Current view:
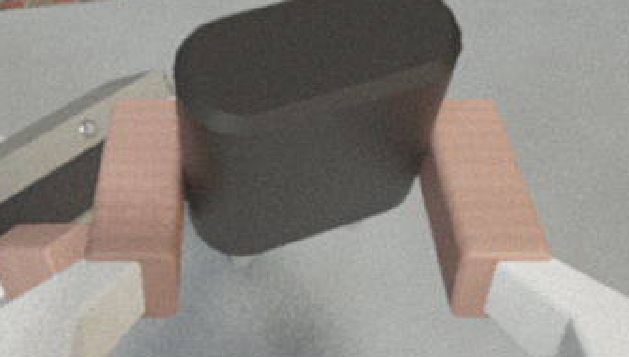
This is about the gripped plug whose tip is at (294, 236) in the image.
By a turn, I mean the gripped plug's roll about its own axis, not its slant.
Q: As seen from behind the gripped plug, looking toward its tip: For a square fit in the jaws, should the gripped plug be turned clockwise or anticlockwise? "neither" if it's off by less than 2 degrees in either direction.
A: Clockwise

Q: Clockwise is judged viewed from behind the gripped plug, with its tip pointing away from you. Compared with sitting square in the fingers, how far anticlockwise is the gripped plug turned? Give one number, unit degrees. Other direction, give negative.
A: 18

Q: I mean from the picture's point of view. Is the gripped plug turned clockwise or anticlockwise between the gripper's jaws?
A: Anticlockwise

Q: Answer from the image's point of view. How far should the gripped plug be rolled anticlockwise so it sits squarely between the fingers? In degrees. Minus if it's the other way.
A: -18
